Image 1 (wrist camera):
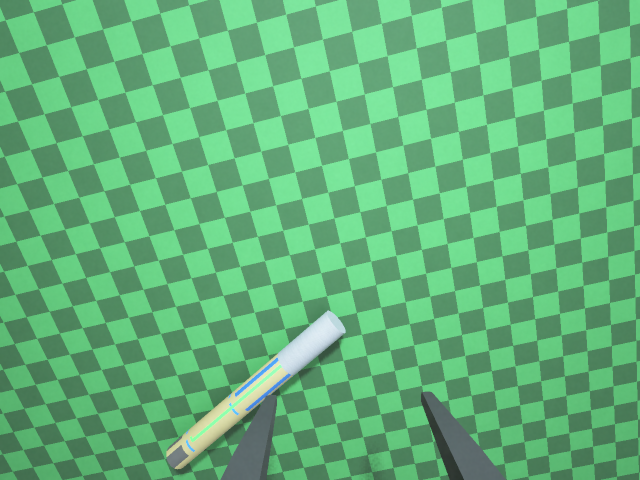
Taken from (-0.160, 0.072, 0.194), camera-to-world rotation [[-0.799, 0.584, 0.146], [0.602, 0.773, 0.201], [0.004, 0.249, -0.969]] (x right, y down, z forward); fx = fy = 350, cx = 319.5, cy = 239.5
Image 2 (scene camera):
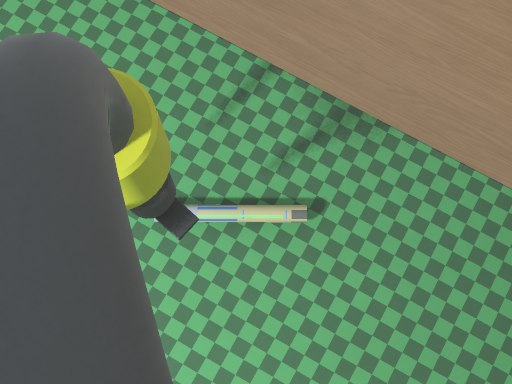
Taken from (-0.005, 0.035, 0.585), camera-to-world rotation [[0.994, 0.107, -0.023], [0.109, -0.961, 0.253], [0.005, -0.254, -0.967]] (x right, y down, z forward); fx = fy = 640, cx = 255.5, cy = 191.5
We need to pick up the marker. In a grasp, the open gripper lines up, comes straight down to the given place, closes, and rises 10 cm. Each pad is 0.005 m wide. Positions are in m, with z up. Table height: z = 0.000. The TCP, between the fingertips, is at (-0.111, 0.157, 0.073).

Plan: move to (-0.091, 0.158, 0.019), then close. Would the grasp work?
No

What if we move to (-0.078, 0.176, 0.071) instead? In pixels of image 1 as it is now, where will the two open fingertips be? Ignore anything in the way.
(245, 465) and (380, 462)

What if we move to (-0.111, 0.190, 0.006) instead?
(324, 360) and (419, 358)
